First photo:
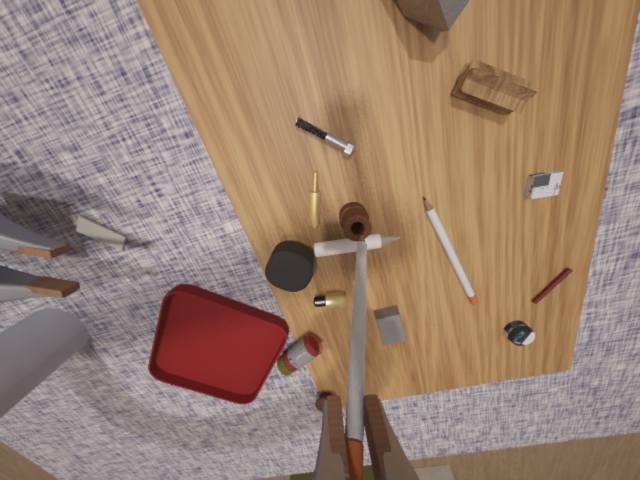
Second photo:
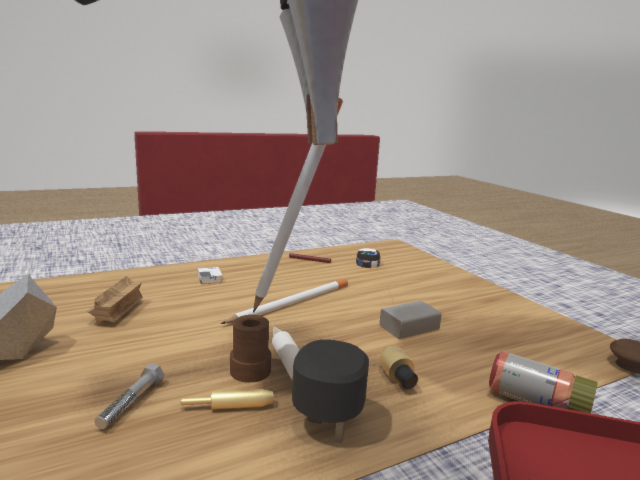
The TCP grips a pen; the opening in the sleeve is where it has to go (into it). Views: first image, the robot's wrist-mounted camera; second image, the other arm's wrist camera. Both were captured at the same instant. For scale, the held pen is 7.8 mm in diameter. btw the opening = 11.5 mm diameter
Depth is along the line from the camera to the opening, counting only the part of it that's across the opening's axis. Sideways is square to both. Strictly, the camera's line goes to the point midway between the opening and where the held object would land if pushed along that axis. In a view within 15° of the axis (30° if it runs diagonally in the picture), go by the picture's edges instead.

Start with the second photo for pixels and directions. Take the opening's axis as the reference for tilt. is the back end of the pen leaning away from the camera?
no
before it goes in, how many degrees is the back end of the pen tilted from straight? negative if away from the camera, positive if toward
+7°
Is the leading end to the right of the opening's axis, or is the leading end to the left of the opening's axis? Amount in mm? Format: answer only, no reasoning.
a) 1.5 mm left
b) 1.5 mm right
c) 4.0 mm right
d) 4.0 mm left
b
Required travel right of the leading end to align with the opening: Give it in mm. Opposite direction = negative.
-1.5
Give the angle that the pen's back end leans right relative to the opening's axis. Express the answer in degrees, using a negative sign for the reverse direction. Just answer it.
18
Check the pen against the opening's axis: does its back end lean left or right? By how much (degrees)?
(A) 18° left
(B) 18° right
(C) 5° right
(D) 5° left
B
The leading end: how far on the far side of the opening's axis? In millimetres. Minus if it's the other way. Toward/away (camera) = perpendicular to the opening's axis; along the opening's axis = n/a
3.5
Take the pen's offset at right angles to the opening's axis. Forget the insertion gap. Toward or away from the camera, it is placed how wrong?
Too far away from the camera
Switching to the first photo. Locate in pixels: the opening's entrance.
(357, 228)
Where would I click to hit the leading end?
(362, 233)
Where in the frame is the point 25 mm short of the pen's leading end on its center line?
(361, 253)
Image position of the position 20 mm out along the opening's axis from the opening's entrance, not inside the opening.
(360, 238)
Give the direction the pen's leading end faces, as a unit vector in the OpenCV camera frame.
[0.16, -0.65, 0.74]
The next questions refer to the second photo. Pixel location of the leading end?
(253, 312)
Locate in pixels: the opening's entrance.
(251, 322)
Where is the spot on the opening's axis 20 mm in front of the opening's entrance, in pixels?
(251, 294)
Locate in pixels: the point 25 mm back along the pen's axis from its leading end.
(265, 281)
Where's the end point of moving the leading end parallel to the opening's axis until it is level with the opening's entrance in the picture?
(253, 319)
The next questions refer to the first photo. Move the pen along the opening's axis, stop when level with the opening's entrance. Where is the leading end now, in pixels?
(361, 230)
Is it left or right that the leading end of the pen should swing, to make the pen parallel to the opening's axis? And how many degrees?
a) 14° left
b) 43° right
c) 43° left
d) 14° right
a
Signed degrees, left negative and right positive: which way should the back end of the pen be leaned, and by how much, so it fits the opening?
+14°
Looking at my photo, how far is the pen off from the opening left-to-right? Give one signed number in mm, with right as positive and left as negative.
+2.5 mm
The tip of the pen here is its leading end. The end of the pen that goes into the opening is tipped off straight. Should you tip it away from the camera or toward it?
away
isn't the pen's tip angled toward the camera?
yes
